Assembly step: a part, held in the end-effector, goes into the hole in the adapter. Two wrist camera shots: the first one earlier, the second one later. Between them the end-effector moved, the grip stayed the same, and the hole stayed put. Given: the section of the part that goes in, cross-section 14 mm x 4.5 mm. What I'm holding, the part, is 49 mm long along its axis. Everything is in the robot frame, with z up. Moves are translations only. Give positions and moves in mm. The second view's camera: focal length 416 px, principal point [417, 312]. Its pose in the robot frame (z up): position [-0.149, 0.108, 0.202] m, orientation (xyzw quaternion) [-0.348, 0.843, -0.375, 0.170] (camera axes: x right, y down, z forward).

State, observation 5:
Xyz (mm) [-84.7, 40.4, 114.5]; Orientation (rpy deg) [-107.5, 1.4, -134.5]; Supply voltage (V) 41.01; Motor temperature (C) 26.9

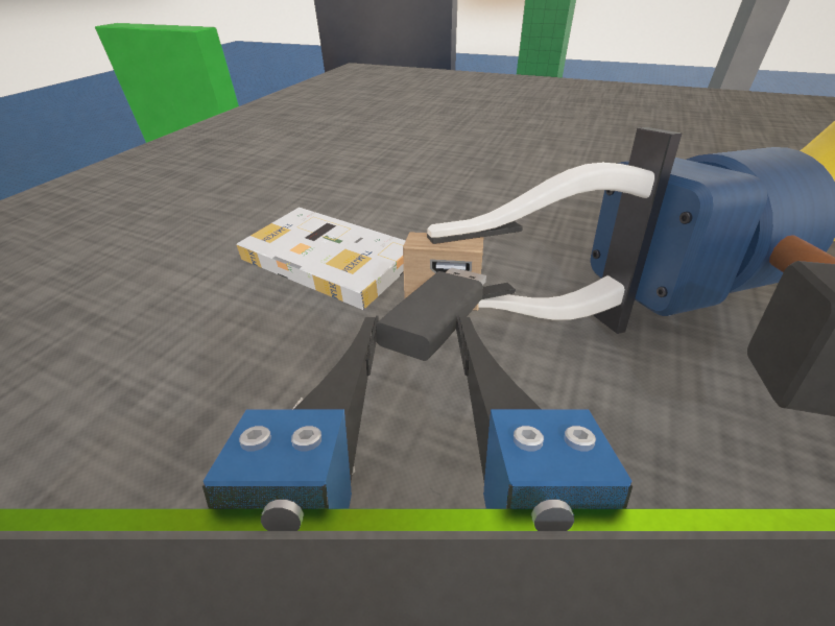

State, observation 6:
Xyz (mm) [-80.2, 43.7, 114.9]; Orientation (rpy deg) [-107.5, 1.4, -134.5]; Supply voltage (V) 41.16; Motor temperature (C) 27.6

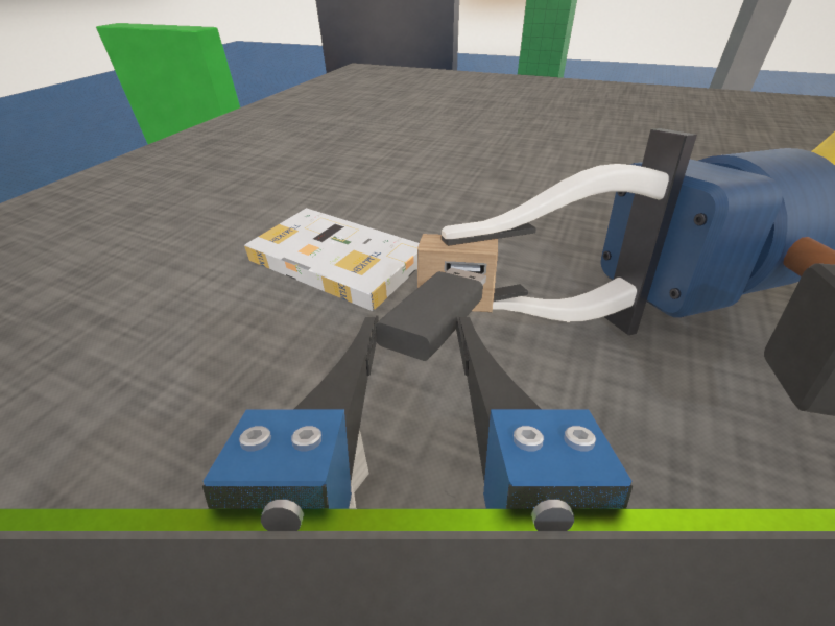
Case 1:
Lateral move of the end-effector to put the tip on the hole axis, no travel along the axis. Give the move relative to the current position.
[1.3, 0.8, 0.6]
